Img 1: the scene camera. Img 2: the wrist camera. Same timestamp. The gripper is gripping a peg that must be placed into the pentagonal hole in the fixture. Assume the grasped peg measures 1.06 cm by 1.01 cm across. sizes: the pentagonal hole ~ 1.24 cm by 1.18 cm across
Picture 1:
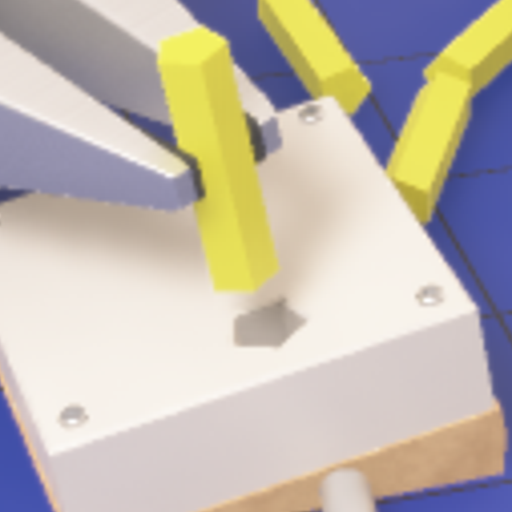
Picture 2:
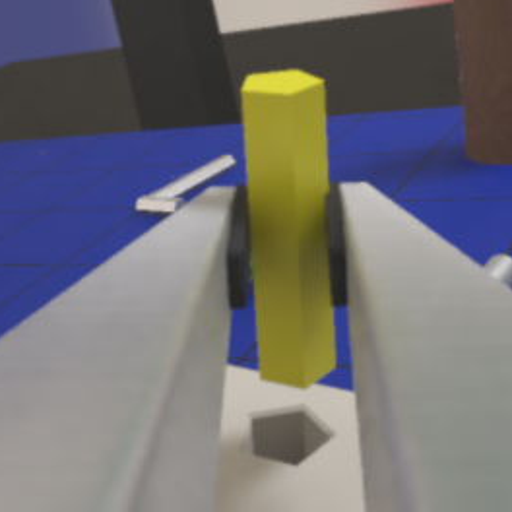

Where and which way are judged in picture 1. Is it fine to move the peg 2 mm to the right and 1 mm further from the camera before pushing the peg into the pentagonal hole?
Yes. It's already straight, so go ahead.
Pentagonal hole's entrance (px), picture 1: x=266, y=323
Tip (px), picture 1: x=243, y=274
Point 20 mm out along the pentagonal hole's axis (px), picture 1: x=241, y=218
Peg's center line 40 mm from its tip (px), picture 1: x=190, y=50
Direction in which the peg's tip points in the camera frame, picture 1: [0.18, 0.80, 0.58]
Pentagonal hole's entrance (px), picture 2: x=285, y=433
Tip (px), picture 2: x=295, y=366
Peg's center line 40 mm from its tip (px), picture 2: x=280, y=87
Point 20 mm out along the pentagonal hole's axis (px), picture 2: x=278, y=303
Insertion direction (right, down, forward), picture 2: [0.05, 0.97, 0.23]
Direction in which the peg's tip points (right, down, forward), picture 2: [0.06, 0.97, 0.24]
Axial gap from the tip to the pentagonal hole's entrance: 10 mm
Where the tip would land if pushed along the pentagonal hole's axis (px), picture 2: x=298, y=433
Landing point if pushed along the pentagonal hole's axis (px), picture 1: x=256, y=329
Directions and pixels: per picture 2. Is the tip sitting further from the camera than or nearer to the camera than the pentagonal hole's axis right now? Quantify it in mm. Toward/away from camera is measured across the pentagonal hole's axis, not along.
0 mm
